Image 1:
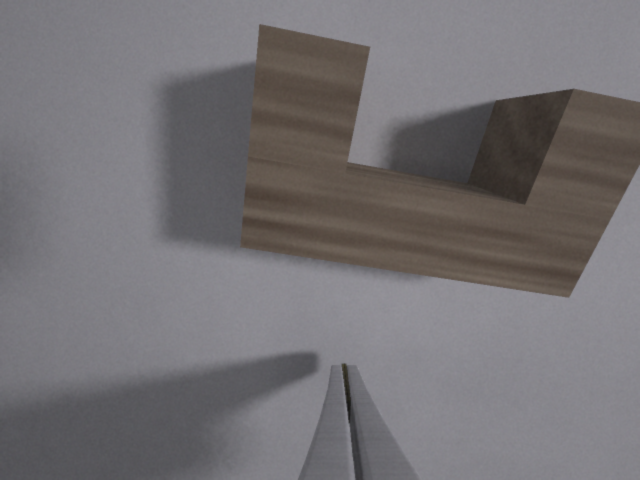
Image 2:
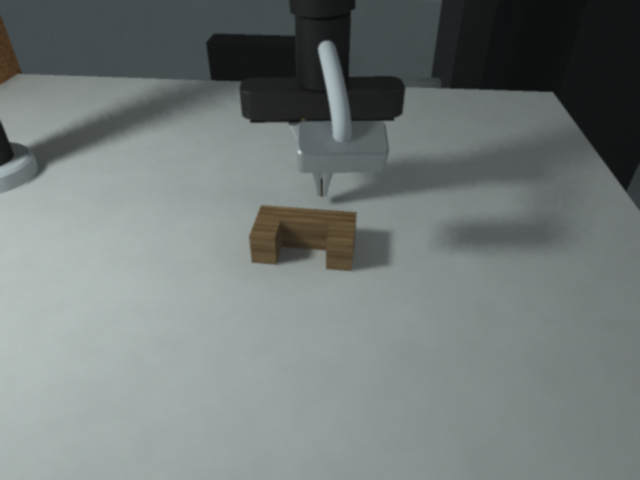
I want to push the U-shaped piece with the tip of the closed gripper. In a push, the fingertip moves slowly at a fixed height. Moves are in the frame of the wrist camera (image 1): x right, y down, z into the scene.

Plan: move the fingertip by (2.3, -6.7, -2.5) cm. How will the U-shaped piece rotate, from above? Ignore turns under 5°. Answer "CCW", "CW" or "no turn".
CCW
